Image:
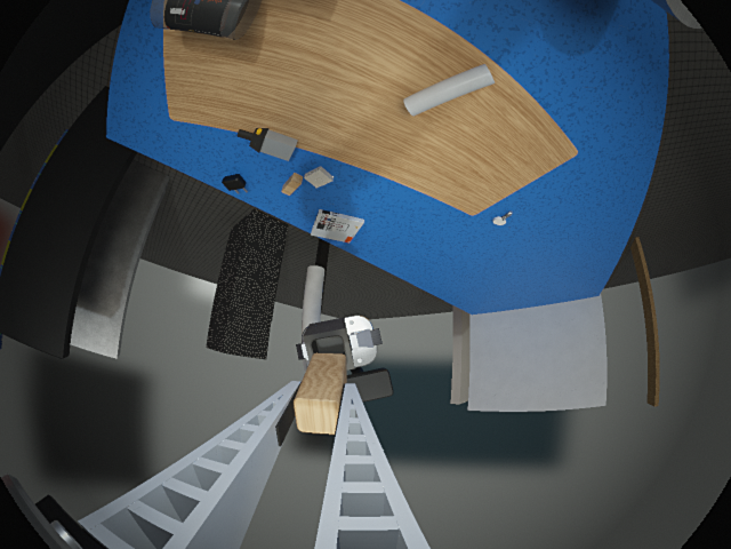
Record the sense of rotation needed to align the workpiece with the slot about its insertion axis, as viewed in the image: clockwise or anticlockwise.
anticlockwise
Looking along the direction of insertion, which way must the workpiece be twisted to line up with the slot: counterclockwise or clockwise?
counterclockwise
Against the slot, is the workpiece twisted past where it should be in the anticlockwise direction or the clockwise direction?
clockwise
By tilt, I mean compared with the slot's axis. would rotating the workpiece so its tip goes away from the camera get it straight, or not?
yes
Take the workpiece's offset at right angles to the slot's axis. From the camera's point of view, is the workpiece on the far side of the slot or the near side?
The far side
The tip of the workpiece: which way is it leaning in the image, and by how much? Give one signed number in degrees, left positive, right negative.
-4°
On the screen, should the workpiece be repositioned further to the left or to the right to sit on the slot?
It should be repositioned further to the left.
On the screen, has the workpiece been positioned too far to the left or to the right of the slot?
It has been positioned too far to the right.
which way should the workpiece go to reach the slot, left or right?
left
